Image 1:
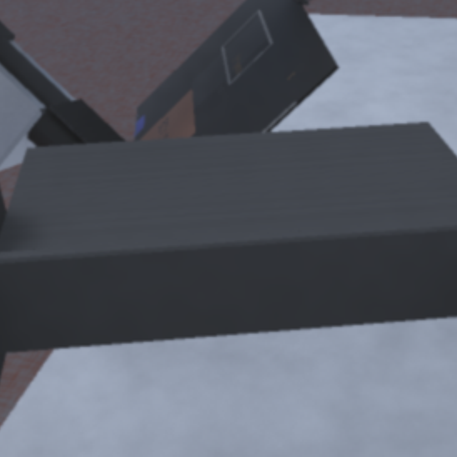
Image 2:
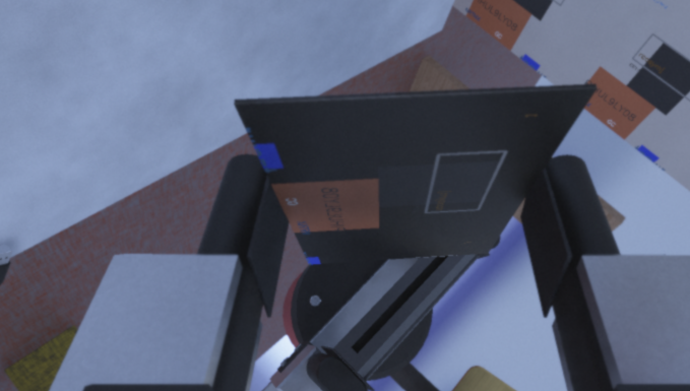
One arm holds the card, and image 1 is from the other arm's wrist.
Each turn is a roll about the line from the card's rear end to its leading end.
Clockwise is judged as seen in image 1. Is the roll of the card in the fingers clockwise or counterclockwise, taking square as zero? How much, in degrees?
clockwise, 4°
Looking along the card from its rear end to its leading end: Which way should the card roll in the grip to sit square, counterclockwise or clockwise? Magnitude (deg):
clockwise, 4°
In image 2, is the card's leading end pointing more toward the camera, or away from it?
away
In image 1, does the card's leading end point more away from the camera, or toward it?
toward
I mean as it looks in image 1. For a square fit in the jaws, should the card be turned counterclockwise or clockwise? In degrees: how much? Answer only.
counterclockwise, 4°
